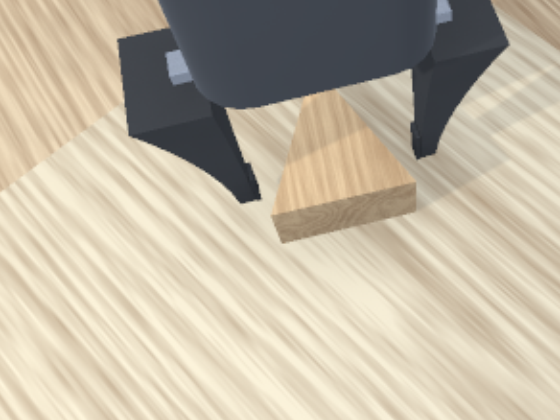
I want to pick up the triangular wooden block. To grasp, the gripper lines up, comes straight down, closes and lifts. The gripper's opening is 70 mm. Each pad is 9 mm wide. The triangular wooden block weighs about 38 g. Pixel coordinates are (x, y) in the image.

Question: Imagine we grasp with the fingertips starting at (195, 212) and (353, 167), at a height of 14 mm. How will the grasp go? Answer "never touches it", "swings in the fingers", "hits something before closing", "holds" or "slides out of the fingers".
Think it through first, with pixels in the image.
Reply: Way in: a finger hits the triangular wooden block at (356, 157).
Answer: hits something before closing
